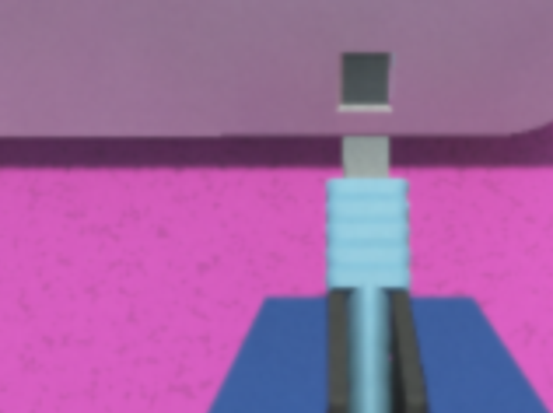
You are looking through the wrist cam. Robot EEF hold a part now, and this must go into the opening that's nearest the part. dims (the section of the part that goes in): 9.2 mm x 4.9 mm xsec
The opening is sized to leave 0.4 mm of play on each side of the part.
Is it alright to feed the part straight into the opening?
Yes. It's lined up and straight, so guide it straight in.

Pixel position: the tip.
(365, 158)

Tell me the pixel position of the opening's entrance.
(365, 81)

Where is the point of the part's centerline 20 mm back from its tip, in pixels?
(367, 315)

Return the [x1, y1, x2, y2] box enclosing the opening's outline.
[340, 54, 392, 108]

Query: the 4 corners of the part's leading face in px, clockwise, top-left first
(344, 136), (387, 135), (384, 180), (344, 180)

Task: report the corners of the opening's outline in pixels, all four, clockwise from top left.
(341, 54), (392, 54), (389, 108), (340, 108)

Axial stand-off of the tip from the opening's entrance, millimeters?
10.8 mm

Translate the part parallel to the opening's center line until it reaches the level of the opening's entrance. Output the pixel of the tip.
(364, 80)
